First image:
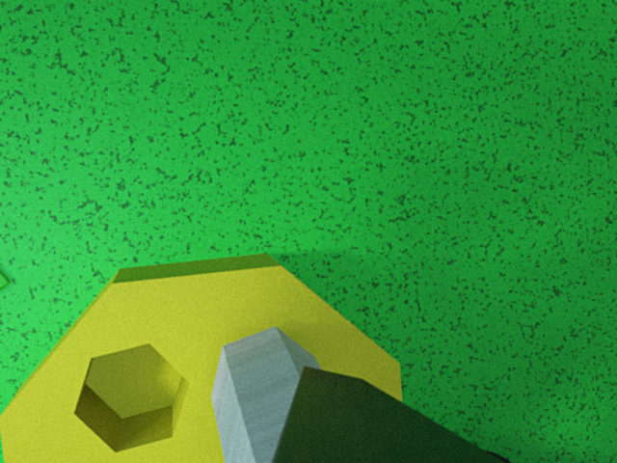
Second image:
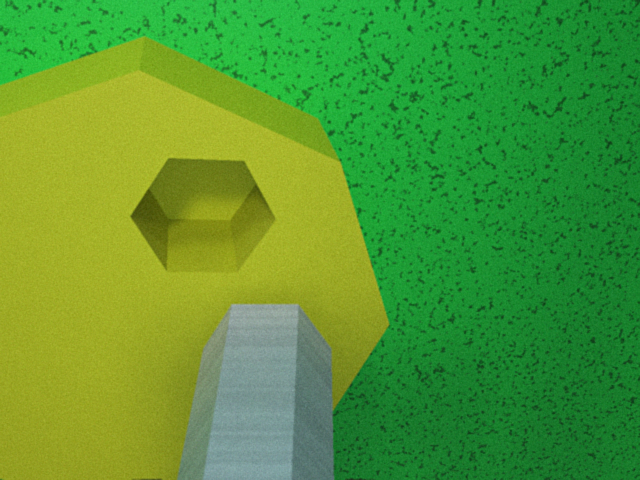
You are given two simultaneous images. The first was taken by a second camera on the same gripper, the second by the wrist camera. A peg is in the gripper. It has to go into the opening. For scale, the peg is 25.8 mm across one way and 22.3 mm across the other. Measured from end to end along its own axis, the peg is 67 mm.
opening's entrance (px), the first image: (132, 398)
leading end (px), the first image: (263, 376)
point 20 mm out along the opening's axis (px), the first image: (127, 429)
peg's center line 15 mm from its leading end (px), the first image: (275, 408)
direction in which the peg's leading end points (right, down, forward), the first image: [-0.23, -0.27, 0.94]
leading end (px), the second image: (267, 348)
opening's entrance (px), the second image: (204, 217)
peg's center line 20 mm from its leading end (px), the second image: (260, 422)
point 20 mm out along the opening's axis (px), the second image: (208, 272)
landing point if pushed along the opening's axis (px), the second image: (265, 339)
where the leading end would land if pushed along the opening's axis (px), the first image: (261, 372)
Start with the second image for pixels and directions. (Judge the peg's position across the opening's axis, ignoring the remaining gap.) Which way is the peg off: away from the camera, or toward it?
away
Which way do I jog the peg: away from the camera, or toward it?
toward
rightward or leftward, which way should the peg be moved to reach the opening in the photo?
leftward
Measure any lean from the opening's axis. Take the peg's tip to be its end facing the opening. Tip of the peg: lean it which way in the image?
Left
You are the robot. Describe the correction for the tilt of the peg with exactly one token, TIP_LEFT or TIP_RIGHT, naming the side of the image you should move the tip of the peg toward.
TIP_LEFT
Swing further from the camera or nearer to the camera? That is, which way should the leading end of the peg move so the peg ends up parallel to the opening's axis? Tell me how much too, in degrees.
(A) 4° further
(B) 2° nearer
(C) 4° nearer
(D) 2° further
A
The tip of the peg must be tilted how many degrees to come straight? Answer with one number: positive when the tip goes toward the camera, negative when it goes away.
-4°
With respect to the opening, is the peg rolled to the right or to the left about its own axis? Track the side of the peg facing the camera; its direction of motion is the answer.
left
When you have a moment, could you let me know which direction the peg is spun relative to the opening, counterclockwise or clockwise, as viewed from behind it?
Counterclockwise
